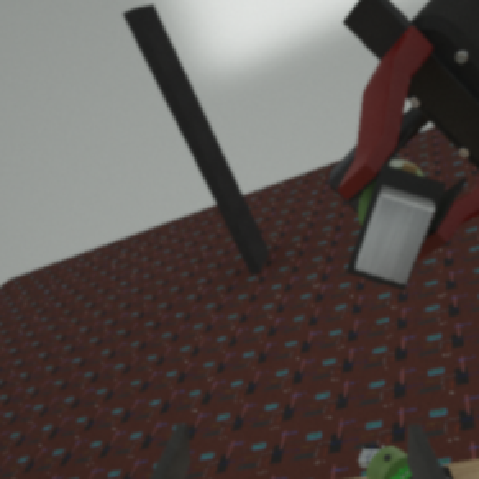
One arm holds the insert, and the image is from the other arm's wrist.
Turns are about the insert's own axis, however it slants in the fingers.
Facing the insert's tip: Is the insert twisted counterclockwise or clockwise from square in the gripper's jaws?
Counterclockwise
